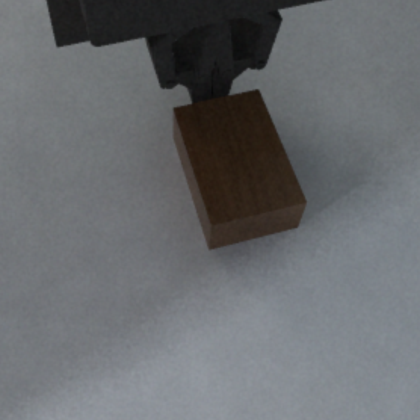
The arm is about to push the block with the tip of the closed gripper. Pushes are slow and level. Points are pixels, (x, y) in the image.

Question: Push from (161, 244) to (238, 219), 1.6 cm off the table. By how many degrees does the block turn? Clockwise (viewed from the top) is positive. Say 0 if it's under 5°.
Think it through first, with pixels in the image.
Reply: In the image, it goes mostly right.
The center of mass is at (234, 167). Projected to the push's height, it's at (235, 162).
The push's line passes below the center of mass.
Pushing right, below the center of mass, turns it counterclockwise.
Answer: -32
